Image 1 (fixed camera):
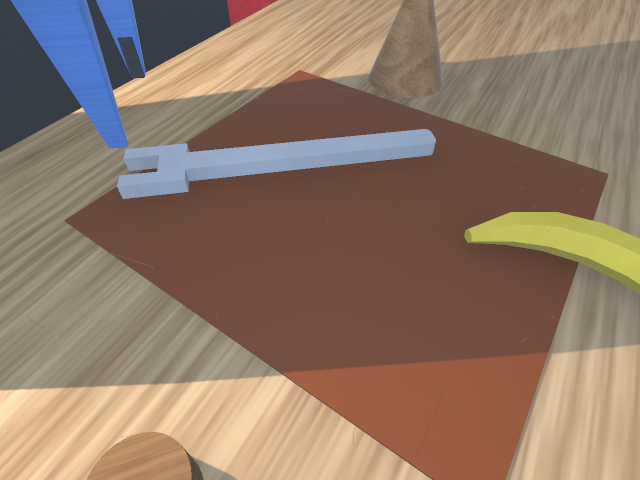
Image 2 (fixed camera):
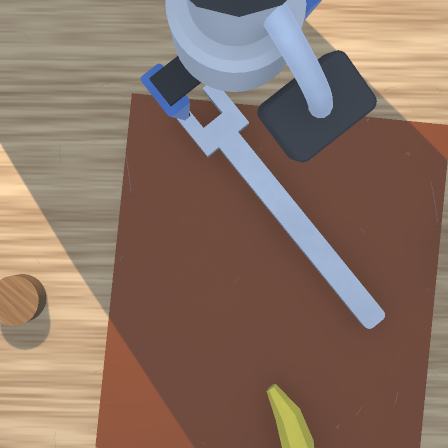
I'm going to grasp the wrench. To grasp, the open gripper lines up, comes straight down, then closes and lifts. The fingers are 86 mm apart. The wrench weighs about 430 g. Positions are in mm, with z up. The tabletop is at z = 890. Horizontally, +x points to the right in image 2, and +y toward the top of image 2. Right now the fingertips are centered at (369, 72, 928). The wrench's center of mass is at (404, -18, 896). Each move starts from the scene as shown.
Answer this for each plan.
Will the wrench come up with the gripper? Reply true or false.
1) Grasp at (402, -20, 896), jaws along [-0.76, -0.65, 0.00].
true
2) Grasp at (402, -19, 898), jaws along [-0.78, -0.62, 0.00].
true
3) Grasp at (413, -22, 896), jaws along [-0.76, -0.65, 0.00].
true
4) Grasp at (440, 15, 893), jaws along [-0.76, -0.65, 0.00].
false
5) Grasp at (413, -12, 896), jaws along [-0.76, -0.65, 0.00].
true
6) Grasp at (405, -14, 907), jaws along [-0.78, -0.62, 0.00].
false
